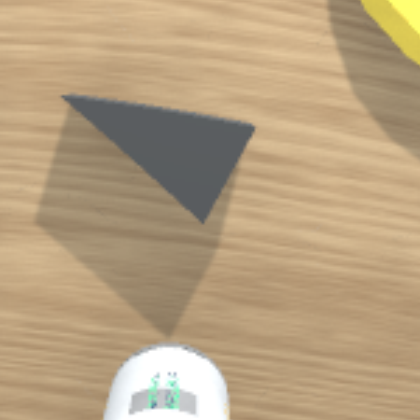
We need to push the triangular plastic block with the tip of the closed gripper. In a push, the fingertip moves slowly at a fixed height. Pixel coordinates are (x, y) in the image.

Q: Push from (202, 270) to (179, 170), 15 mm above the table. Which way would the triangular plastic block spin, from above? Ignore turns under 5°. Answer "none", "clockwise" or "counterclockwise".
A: counterclockwise
